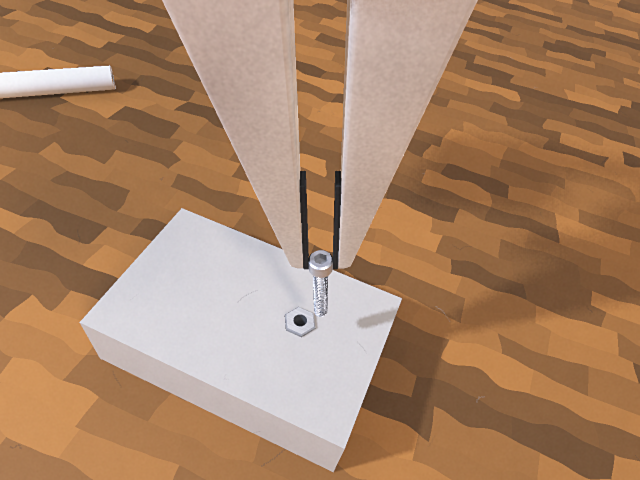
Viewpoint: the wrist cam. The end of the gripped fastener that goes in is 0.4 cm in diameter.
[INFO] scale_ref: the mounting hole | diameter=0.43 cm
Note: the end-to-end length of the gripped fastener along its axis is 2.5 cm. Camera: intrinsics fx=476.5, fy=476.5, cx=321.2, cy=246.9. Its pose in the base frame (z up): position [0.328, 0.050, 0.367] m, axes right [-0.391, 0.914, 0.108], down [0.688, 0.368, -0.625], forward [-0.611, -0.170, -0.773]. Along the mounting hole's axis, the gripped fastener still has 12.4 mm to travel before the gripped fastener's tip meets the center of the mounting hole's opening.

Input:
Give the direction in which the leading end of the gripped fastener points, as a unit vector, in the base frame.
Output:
[-0.04, 0.10, -0.99]

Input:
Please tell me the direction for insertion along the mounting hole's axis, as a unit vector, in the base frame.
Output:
[0.00, 0.00, -1.00]

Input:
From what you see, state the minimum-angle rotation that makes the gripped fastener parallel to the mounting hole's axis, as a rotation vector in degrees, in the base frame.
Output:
[-6, -2, 0]

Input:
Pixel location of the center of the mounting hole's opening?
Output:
[300, 320]

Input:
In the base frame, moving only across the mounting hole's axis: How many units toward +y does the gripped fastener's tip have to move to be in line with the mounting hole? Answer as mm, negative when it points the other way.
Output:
-6

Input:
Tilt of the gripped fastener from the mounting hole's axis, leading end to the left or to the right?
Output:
Right

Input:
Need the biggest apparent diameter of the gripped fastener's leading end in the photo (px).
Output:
13

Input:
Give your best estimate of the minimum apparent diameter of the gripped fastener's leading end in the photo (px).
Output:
11

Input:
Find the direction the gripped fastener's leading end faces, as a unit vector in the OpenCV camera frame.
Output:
[0.00, 0.63, 0.77]

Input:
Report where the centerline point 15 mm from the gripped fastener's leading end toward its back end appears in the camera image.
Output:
[320, 281]

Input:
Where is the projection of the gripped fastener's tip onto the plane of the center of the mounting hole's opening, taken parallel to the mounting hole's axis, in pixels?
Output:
[316, 332]

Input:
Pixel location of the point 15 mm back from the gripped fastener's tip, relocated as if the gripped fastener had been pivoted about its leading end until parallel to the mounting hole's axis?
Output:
[326, 281]

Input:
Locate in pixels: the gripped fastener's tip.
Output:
[320, 311]

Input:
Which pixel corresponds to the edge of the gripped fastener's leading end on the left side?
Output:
[314, 310]

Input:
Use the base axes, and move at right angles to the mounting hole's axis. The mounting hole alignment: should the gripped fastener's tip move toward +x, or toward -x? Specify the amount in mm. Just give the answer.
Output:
2 mm -x

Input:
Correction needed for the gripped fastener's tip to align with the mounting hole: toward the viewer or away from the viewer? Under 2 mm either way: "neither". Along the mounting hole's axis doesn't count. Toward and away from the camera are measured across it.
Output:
Away

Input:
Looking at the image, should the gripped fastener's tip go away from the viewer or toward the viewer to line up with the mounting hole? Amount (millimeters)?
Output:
3 mm away

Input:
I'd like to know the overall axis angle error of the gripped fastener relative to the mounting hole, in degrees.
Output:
6.2
